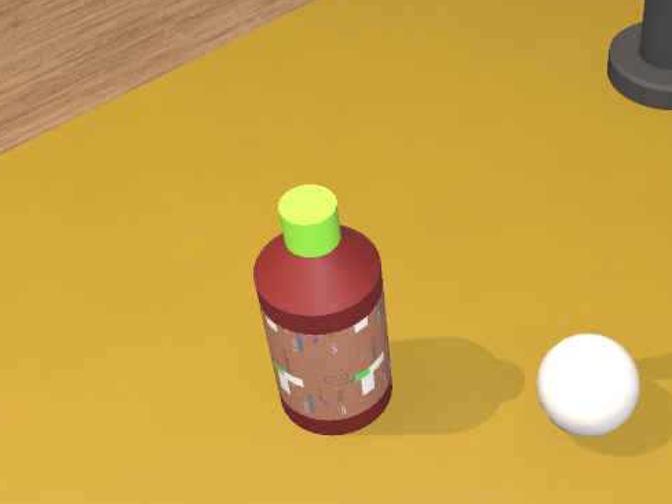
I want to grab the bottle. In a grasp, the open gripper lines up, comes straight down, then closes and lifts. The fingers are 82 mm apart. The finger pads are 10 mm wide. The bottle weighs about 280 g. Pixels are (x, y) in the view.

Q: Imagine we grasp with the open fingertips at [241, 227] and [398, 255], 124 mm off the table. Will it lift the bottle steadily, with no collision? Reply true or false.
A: true
